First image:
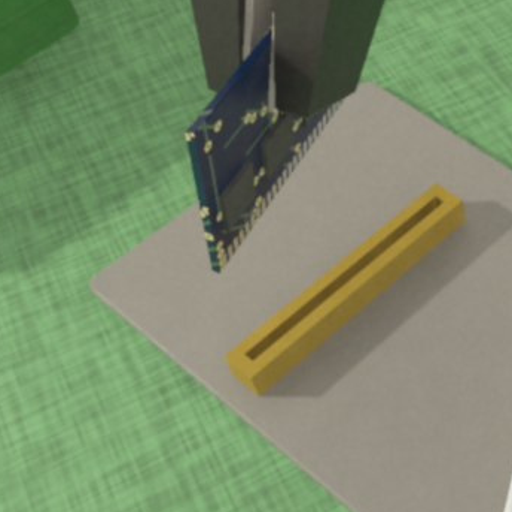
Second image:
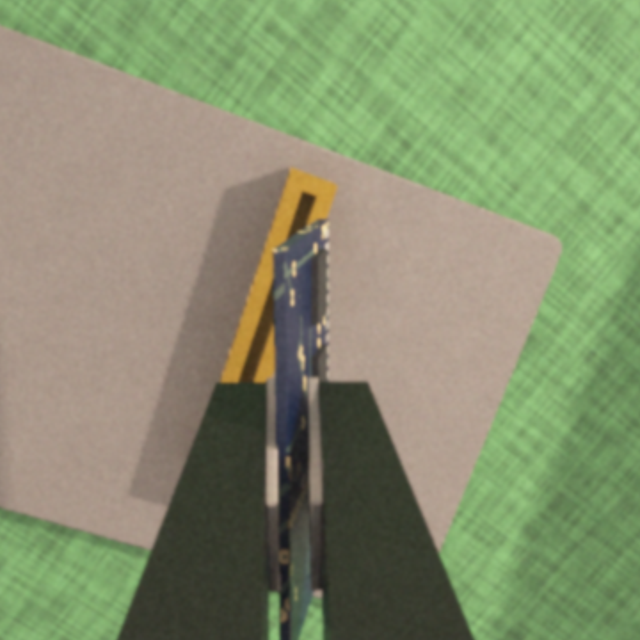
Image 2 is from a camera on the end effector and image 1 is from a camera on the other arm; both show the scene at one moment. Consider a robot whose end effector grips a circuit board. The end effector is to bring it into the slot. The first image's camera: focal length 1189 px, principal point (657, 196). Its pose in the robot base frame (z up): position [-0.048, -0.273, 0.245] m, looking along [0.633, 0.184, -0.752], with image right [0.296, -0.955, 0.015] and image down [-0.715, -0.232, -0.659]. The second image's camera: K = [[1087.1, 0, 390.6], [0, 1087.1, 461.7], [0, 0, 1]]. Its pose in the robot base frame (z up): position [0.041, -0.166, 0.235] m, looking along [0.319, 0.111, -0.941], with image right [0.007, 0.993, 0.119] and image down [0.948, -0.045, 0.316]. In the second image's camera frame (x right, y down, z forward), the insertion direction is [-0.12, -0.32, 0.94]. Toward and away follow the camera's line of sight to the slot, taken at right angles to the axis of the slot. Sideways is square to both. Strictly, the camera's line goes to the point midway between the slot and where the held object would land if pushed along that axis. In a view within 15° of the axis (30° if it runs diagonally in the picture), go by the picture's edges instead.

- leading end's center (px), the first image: (288, 171)
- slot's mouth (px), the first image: (349, 273)
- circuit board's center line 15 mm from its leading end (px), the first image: (284, 123)
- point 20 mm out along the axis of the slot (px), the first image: (332, 212)
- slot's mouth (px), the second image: (260, 339)
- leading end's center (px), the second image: (324, 389)
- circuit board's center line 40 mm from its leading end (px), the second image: (283, 465)
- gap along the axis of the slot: 26 mm
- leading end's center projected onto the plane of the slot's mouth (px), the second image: (315, 353)
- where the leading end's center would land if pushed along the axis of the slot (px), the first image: (314, 252)

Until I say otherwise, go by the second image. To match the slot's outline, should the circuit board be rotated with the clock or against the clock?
with

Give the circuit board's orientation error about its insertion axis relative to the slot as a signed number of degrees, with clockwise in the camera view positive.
-20°

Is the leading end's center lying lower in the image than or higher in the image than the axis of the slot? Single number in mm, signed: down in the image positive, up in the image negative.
3

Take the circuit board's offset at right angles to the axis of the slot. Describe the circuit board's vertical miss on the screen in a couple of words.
Too far down

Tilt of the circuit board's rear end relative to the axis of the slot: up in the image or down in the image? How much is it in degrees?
up, 1 degree

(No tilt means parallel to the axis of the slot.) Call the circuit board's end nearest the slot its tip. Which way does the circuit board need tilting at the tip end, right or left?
Left

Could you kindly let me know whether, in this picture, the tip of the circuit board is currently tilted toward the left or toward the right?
The tip is tilted toward the right.

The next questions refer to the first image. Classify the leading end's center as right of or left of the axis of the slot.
left
